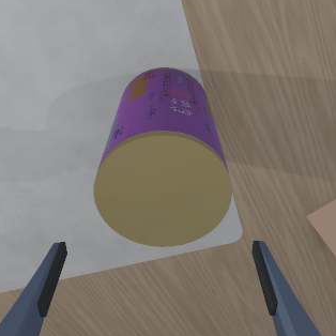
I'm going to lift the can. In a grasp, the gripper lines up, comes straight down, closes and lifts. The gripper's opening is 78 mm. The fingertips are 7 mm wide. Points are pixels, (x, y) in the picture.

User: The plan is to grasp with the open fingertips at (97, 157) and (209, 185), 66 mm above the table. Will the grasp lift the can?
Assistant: Yes
